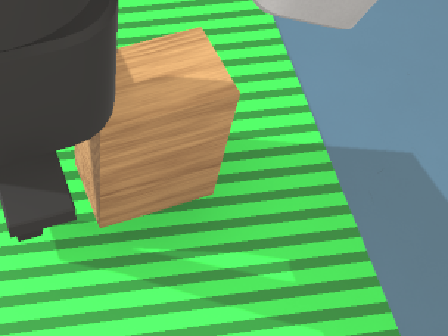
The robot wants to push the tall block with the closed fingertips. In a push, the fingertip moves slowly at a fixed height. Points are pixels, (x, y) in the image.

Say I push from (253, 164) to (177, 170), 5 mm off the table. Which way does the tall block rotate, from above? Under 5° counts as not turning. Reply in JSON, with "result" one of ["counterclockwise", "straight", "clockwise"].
{"result": "straight"}
